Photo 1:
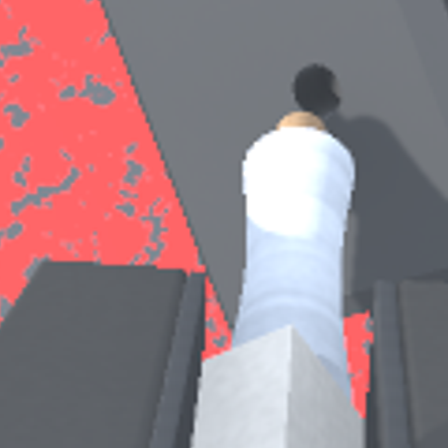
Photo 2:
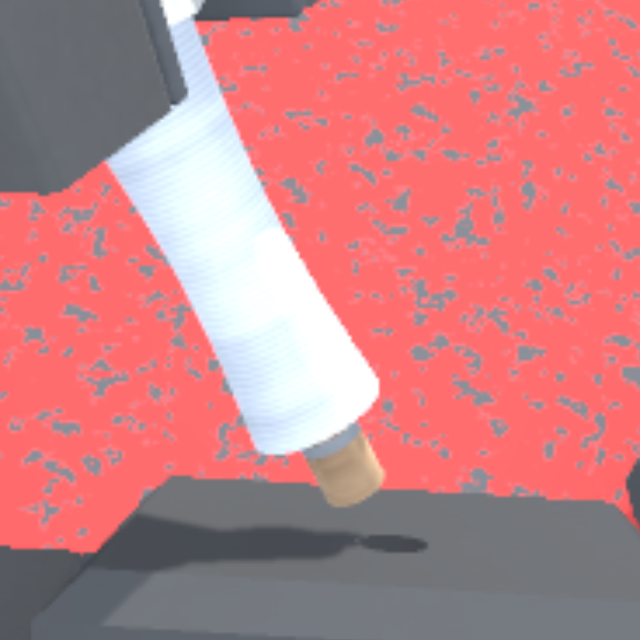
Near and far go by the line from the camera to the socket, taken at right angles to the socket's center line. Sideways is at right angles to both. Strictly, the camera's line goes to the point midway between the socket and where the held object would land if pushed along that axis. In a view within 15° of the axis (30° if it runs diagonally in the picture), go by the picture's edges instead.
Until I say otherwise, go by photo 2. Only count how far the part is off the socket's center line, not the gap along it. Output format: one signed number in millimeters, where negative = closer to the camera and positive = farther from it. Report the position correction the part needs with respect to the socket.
-0.7

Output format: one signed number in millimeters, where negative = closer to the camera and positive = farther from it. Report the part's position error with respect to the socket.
0.7

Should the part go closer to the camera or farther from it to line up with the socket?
Closer

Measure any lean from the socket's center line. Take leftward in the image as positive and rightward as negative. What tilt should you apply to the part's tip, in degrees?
28°

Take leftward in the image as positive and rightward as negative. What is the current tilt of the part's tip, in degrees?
-28°

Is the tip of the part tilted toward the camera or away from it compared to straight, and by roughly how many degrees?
Away from the camera, 18°

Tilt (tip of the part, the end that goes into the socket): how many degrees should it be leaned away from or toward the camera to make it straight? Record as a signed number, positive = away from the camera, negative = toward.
-18°

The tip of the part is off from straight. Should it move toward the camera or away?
toward

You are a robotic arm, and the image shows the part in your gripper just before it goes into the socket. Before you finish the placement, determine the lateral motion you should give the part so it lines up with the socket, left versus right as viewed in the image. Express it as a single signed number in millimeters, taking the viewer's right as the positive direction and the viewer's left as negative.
+2.3 mm

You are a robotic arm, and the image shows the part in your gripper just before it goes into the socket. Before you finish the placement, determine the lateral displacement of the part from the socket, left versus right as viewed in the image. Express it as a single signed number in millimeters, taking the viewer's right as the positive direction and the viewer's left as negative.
-2.3 mm
